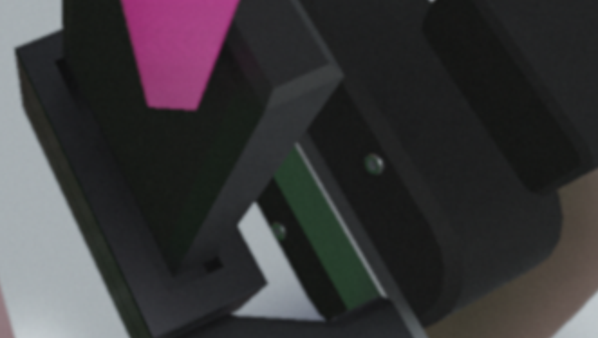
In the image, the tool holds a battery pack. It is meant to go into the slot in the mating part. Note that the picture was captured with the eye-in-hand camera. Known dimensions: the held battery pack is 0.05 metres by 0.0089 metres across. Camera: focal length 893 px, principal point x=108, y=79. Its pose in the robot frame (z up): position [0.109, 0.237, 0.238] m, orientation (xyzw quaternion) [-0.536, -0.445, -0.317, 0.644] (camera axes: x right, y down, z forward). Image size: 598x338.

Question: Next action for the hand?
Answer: It's lined up and straight, so slide it straight in.

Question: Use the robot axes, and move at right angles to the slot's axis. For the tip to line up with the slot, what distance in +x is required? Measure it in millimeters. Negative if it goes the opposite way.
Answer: 0

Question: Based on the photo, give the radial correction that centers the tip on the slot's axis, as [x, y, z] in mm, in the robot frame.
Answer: [0.0, 0.1, 0.3]

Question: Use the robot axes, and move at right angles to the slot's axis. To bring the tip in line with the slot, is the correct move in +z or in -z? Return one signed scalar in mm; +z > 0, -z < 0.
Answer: 0

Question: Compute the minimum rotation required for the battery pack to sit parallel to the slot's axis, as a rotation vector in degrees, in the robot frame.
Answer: [0, 0, 0]

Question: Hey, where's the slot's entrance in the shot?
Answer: x=135, y=159

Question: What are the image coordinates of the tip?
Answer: x=135, y=153

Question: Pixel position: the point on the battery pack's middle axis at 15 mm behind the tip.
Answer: x=140, y=128

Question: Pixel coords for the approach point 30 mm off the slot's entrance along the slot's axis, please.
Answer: x=146, y=105

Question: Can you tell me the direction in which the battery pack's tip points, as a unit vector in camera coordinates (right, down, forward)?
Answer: [-0.04, 0.39, 0.92]

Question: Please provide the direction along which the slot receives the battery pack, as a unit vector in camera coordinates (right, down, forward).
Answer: [-0.04, 0.39, 0.92]

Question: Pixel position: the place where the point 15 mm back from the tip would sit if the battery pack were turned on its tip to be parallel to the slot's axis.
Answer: x=140, y=128

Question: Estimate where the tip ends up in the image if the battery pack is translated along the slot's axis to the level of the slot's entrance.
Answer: x=133, y=160

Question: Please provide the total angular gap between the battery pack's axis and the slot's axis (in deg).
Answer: 0.0
